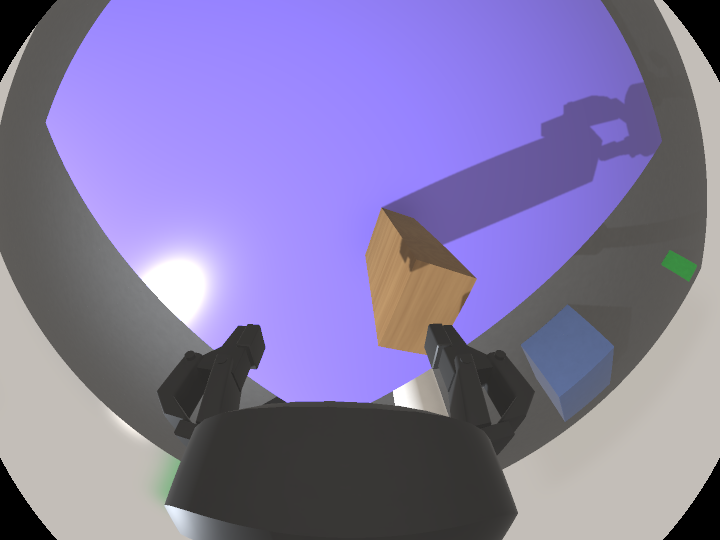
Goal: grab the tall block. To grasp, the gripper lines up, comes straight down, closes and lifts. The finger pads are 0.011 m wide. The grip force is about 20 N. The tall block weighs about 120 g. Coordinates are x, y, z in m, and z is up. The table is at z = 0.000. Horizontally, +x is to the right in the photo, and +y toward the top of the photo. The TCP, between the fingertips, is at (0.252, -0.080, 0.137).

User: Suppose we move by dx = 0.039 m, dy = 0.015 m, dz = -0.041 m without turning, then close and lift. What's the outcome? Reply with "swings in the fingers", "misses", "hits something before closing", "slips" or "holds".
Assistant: holds

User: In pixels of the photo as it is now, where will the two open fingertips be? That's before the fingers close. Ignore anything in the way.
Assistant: (348, 267) and (472, 267)
